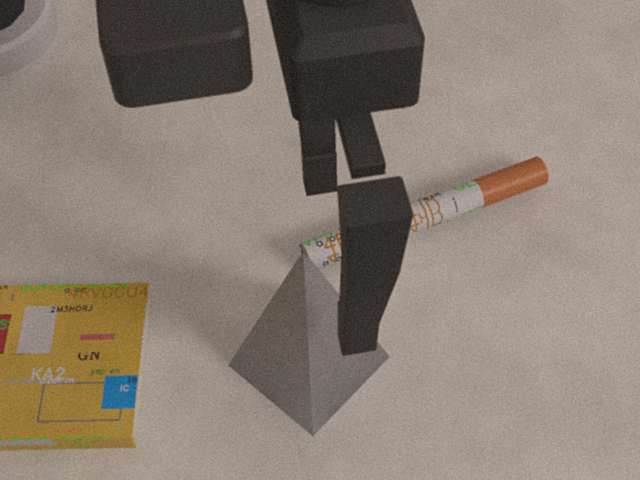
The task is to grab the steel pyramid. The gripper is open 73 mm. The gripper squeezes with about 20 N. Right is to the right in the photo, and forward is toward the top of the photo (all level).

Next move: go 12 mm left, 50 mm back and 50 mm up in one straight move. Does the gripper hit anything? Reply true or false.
false
